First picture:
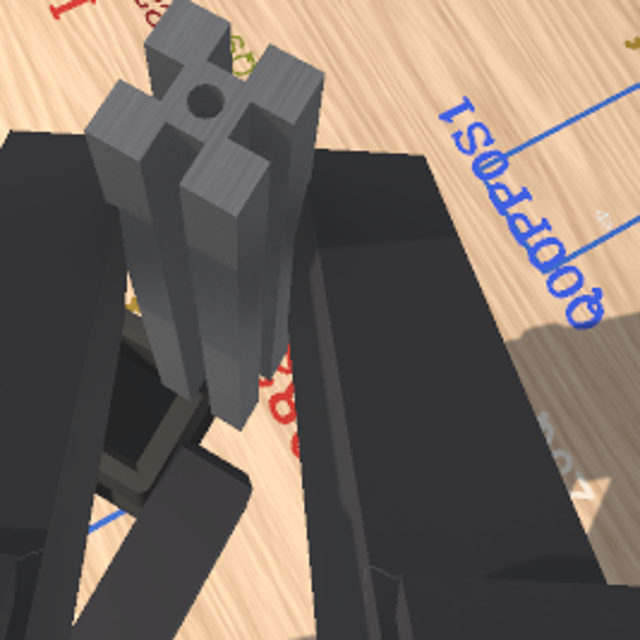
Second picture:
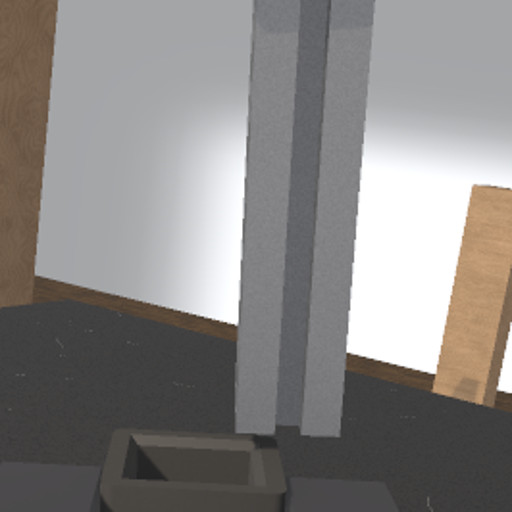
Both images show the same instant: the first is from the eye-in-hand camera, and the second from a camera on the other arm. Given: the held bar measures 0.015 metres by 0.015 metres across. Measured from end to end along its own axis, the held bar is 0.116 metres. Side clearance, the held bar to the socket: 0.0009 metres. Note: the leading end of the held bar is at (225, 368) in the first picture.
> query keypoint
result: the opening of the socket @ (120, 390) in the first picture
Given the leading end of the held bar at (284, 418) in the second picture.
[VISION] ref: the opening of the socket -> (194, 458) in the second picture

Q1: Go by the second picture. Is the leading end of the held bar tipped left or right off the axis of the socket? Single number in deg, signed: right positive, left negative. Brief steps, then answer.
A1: Leading end at (284, 418)
50 mm back along its center line: (306, 74)
If it were straight, that would be at (313, 74)
The difference has a component of 7.5 px left
At about 7.28 px/mm, that's 7.5 / 7.28 = 1.0 mm
Its rear end leans asin(1.0 / 50) = 1° that way, so its leading end points right
=> 1

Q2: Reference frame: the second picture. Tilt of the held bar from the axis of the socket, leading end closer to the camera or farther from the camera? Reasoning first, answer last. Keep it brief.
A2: If it were straight, the held bar would be seen about 73° from end-on
It's seen about 71° from end-on
Its rear end leans 73 - 71 = 2° closer to the camera, so its leading end points farther from the camera
=> farther

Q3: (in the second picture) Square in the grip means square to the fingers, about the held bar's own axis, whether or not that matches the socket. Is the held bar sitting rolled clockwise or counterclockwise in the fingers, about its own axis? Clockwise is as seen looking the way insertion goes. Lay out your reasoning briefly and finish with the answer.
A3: Across its leading end, its midline runs from (235, 416) to (334, 419)
Square in the fingers, that would run from (241, 424) to (326, 412)
So it's rolled about 28° clockwise
=> clockwise

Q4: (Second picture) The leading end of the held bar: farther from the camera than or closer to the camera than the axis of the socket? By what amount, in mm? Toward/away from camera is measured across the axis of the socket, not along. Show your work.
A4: Leading end at (284, 418), socket at (194, 458)
Gap along the axis ≈ 3.4 mm
Pushed straight in, it lands at (282, 439)
Its miss has a component of 25.9 px farther from the camera
Scale that way ≈ 2.14 px/mm
Offset = 25.9 / 2.14 = 12.1 mm
=> farther, 12.1 mm
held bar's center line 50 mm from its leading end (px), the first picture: (219, 293)
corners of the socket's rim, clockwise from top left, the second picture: (138, 437), (251, 443), (256, 482), (131, 475)
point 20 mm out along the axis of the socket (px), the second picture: (202, 321)
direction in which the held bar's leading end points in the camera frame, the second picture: [-0.03, 0.95, 0.32]
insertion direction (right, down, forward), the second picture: [-0.06, 0.96, 0.28]
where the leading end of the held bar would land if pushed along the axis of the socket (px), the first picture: (224, 372)
